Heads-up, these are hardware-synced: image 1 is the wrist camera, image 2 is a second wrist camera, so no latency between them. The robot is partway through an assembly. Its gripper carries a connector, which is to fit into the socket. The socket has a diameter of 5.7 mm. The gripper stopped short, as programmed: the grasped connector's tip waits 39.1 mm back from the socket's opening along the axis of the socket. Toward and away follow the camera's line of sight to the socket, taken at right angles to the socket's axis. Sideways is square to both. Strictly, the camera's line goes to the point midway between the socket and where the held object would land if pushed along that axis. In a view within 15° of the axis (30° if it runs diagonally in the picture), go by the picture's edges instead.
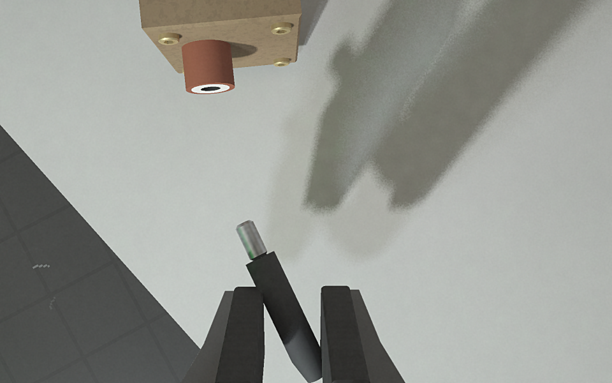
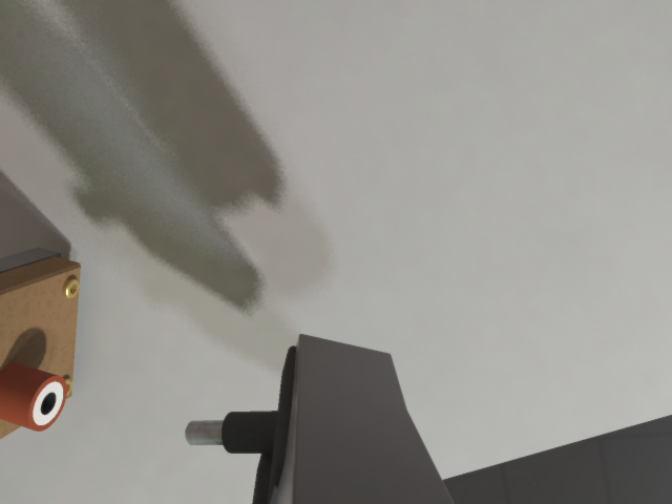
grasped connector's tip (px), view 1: (243, 222)
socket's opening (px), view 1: (210, 88)
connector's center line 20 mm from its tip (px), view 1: (273, 286)
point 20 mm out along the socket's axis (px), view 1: (217, 158)
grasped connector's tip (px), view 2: (189, 432)
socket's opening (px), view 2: (48, 403)
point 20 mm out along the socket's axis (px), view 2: (119, 426)
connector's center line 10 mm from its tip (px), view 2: (227, 432)
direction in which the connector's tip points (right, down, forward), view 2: [-0.93, 0.10, 0.35]
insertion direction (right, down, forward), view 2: [-0.94, -0.22, 0.24]
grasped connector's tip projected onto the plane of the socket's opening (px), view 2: (44, 386)
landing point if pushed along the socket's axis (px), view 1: (228, 85)
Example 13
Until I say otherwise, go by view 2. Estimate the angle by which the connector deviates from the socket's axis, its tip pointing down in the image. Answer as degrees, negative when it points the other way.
+15
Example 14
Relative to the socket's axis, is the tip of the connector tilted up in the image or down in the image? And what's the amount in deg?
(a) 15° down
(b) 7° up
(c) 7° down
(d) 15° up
a
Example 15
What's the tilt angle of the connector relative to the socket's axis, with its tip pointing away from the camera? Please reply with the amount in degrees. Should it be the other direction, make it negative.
+13
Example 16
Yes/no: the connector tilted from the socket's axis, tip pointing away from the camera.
yes
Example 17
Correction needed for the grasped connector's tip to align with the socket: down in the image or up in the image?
down
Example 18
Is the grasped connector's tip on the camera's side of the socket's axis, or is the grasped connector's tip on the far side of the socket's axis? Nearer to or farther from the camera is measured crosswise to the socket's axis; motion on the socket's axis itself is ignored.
camera's side
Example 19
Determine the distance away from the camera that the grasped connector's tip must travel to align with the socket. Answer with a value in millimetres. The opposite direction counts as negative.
+4
